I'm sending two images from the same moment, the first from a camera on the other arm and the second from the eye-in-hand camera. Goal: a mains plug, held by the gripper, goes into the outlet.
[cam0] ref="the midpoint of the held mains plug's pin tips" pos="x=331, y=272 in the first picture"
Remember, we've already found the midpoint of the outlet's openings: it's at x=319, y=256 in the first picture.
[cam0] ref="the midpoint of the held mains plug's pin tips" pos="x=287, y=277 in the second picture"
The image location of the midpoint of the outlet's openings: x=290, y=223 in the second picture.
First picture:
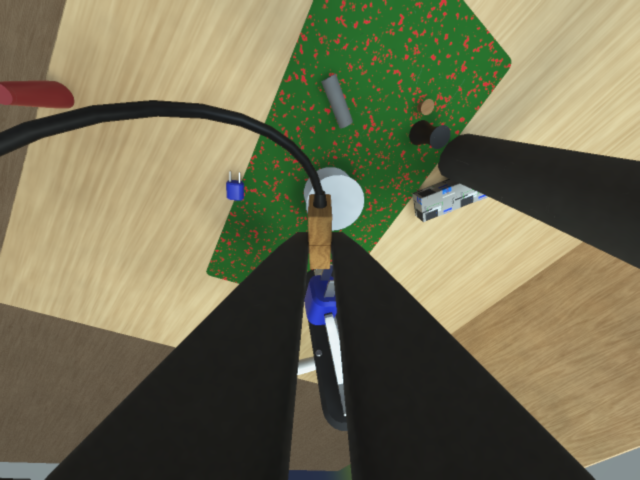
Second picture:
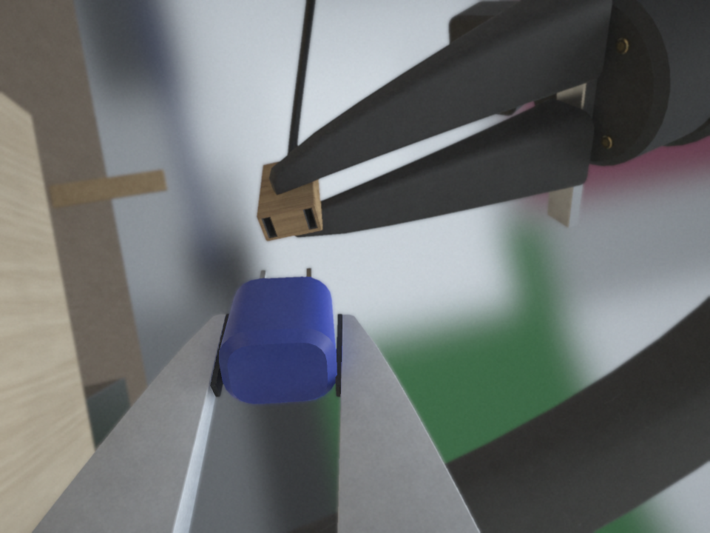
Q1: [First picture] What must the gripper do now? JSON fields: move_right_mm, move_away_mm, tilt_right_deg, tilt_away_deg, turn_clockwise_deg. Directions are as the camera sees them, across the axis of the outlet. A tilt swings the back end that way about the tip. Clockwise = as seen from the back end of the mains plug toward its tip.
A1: {"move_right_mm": -6.9, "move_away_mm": -2.9, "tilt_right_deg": 11, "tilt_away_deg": 2, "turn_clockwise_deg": -11}
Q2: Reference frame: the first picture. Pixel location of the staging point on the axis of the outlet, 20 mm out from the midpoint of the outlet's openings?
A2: x=319, y=279
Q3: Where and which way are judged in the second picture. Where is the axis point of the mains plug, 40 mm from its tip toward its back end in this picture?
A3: x=278, y=370
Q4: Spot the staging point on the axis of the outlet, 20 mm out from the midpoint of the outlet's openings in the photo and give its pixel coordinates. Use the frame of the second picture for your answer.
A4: x=289, y=265
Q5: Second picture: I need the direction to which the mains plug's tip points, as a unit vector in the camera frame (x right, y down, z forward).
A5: [-0.08, -0.46, 0.88]
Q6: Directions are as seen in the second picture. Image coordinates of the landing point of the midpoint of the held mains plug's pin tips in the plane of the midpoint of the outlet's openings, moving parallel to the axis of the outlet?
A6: x=288, y=243
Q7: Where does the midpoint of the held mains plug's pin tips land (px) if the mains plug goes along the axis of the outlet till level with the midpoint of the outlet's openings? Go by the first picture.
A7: x=332, y=252
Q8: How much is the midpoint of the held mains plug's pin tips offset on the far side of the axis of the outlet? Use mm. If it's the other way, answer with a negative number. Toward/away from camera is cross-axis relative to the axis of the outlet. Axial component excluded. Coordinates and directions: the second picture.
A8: +7.5
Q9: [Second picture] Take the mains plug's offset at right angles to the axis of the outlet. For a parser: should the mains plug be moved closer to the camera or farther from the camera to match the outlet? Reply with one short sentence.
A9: It should be moved closer to the camera.
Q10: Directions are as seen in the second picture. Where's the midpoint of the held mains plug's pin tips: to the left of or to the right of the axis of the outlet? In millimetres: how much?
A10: left, 0.4 mm
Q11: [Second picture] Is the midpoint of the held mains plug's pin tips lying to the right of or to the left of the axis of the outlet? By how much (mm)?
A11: left, 0.4 mm
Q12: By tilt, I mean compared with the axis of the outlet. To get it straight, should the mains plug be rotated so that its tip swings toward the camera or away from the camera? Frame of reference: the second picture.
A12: Toward the camera
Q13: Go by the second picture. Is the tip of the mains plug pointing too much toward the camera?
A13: No
